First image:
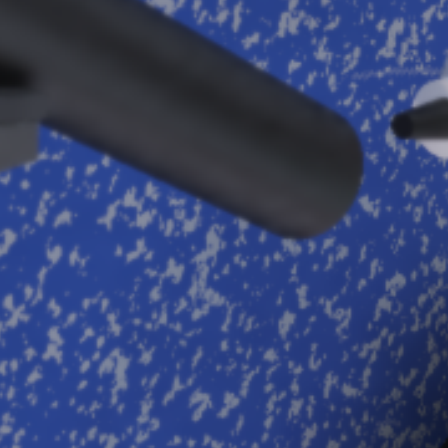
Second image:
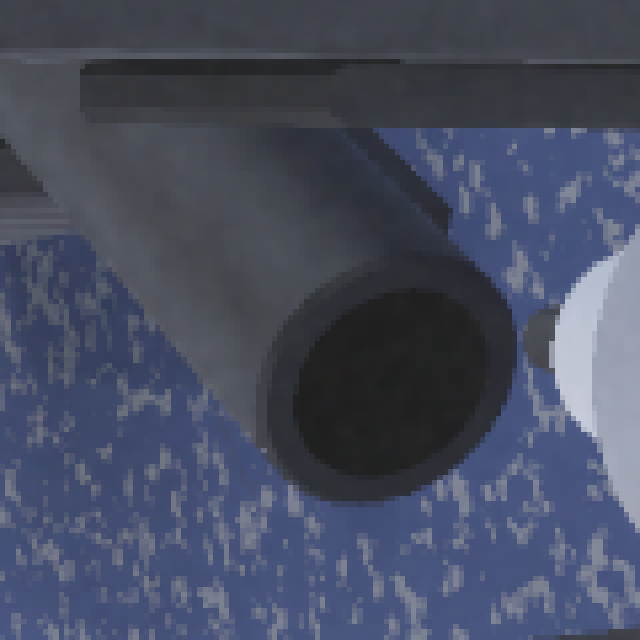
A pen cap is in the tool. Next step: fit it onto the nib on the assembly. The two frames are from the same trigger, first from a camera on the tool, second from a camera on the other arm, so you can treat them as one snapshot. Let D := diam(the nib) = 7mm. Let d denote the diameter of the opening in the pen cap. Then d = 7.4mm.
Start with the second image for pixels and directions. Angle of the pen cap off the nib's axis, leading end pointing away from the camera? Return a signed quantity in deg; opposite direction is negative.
4.4
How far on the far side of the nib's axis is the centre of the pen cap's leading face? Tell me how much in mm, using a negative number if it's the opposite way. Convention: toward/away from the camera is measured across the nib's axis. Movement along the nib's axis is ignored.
1
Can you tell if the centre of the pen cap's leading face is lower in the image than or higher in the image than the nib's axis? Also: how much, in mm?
2 mm lower
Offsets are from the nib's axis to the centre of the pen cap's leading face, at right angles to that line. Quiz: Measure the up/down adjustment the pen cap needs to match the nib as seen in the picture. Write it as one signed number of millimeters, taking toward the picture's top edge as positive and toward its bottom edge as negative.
+2 mm
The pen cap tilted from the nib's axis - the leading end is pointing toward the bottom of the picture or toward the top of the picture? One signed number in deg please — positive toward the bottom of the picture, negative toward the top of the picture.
22.5
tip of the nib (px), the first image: (402, 126)
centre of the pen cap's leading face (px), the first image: (305, 173)
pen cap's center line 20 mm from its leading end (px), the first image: (142, 88)
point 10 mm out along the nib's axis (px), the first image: (325, 139)
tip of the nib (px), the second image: (550, 338)
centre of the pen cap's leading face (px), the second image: (392, 383)
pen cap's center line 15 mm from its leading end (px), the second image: (233, 208)
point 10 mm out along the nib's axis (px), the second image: (415, 322)
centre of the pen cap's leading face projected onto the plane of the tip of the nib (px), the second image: (553, 408)
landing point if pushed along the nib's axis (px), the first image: (399, 155)
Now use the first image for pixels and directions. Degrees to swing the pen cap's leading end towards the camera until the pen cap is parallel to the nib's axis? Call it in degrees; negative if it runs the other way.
7.9
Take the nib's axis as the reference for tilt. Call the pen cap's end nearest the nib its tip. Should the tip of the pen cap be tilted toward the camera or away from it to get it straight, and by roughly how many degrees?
Toward the camera, 7.9°
